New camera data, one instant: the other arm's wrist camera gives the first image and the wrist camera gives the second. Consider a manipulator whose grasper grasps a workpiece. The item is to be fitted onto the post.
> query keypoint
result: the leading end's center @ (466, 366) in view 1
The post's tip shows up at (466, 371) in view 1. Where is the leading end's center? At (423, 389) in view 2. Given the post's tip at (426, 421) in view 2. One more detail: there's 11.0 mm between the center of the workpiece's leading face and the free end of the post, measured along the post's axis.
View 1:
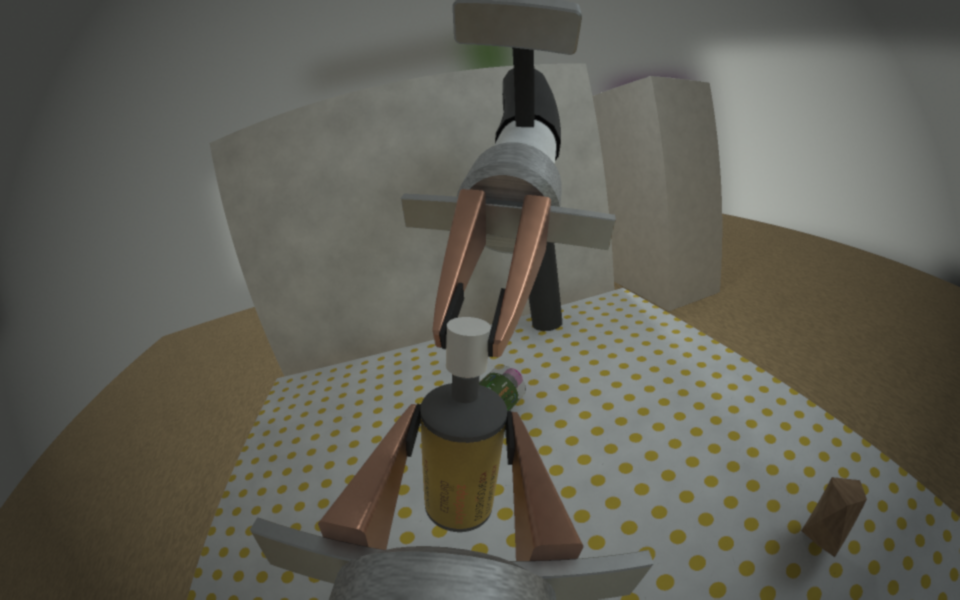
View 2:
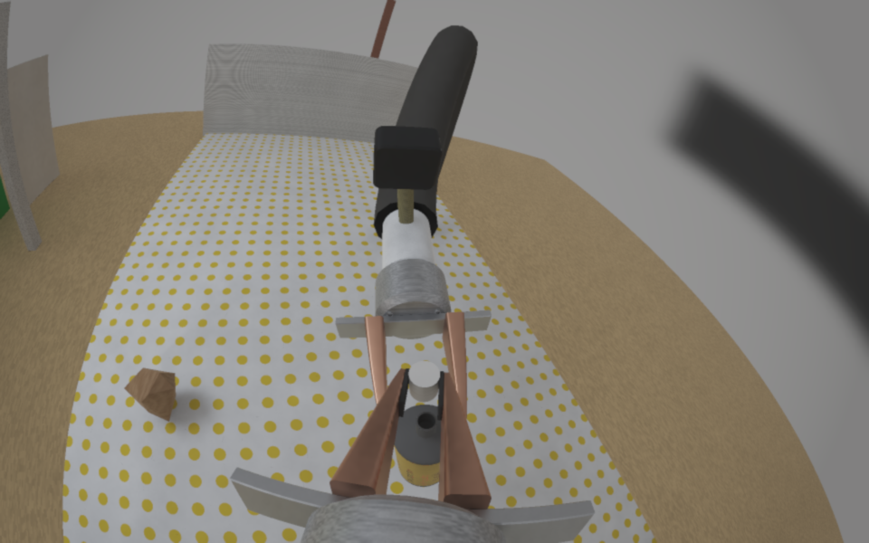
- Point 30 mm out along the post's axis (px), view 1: (470, 305)
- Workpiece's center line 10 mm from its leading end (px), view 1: (467, 343)
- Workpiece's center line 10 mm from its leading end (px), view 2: (424, 380)
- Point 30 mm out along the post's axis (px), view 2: (428, 396)
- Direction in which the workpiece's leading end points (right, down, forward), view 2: [-0.05, 0.75, 0.66]
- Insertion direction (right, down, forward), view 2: [-0.05, 0.75, 0.65]
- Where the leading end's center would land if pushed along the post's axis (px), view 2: (423, 398)
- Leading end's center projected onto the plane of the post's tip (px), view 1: (464, 390)
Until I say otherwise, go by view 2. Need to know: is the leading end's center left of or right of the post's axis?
Left
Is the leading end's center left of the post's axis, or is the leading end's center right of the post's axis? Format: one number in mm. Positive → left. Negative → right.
+2
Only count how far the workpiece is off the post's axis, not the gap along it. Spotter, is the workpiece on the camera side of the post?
No
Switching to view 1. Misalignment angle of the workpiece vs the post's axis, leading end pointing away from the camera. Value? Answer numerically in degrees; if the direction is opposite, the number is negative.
0
